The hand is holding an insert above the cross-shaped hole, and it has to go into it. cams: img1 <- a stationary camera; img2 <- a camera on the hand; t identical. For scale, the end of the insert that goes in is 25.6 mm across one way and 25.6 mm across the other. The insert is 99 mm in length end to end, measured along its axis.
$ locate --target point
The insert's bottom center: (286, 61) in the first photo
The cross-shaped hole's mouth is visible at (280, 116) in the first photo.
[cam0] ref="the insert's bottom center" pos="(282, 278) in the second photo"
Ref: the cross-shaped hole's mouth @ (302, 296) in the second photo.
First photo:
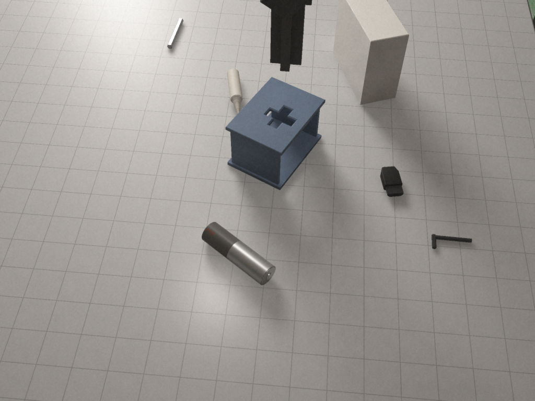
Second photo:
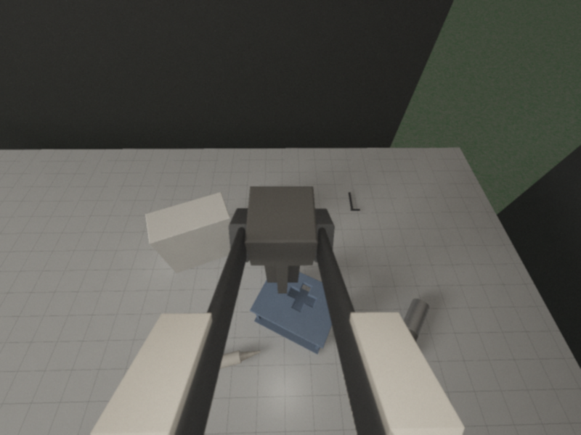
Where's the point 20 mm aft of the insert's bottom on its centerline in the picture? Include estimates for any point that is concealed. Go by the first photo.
(286, 42)
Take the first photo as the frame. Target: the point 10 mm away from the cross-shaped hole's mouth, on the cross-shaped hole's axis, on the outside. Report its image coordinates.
(280, 108)
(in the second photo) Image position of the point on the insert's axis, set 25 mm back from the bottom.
(282, 266)
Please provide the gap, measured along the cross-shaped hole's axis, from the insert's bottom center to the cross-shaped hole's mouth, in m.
0.0456
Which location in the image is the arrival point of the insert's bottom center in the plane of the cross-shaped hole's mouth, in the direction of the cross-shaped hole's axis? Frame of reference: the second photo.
(282, 295)
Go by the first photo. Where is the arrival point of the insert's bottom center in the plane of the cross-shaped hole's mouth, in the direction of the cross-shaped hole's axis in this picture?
(284, 101)
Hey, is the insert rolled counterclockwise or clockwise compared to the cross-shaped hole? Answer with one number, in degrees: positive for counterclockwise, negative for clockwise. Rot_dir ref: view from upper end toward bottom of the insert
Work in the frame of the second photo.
+26
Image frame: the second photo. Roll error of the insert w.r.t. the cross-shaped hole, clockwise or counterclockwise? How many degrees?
26° counterclockwise
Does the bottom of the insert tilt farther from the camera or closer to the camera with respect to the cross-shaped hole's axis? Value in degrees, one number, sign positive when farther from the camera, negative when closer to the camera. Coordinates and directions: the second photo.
0
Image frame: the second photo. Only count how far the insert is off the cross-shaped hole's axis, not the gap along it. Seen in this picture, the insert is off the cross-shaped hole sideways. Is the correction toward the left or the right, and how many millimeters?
Toward the right, 18.9 mm
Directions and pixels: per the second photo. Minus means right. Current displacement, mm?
18.9 mm
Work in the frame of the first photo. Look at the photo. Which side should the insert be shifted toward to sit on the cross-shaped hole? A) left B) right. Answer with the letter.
A
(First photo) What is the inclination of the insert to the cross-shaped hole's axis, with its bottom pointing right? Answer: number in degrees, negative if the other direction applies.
0
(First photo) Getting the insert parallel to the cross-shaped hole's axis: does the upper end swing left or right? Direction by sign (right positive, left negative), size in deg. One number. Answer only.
0
